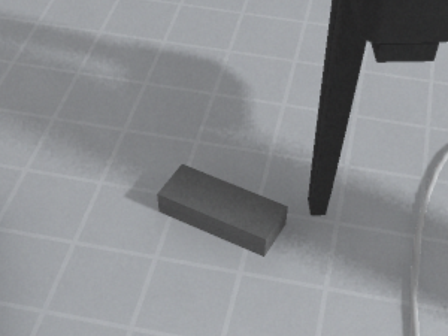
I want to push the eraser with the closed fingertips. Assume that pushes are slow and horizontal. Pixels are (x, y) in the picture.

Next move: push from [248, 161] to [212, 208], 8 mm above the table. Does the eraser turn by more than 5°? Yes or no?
Yes
